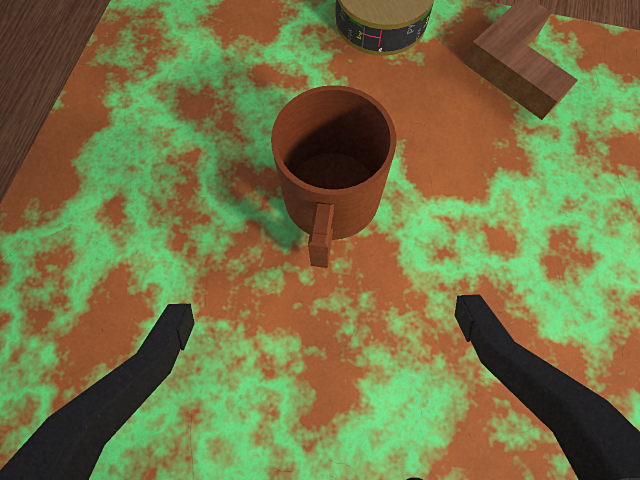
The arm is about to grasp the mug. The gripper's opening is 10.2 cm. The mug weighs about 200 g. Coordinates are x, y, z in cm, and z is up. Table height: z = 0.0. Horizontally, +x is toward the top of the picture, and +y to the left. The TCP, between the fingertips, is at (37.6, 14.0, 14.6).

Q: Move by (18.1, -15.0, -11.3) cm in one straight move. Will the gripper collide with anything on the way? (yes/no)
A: yes

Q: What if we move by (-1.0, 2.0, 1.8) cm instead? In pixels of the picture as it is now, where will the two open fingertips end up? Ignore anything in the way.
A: (116, 335) and (414, 326)

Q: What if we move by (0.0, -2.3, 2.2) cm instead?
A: (241, 304) and (542, 294)
